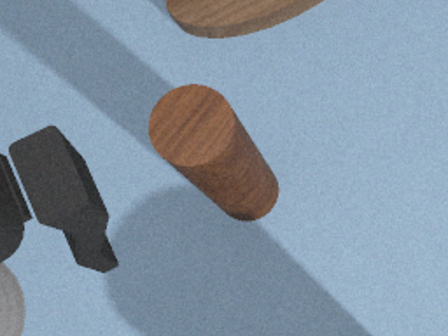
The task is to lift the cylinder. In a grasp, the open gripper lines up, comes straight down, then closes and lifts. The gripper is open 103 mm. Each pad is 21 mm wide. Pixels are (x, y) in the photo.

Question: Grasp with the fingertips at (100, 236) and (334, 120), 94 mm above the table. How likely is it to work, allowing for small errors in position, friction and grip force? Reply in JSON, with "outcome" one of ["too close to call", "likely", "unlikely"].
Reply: {"outcome": "too close to call"}
